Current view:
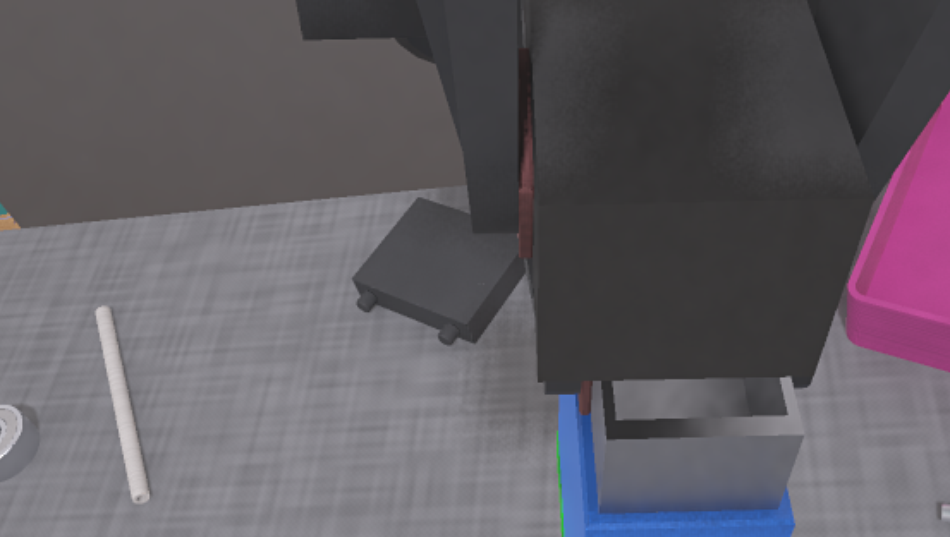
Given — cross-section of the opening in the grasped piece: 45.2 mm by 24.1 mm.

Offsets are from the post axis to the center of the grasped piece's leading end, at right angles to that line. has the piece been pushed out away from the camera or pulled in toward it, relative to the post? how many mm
pulled in toward the camera, 3.8 mm
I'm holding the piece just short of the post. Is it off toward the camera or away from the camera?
It's off toward the camera.
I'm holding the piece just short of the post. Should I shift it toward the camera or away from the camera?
I should shift it away from the camera.
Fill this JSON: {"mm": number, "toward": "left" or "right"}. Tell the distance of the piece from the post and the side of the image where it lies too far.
{"mm": 5.2, "toward": "left"}
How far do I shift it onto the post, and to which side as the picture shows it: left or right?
5.2 mm to the right
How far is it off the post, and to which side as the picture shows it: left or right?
5.2 mm to the left
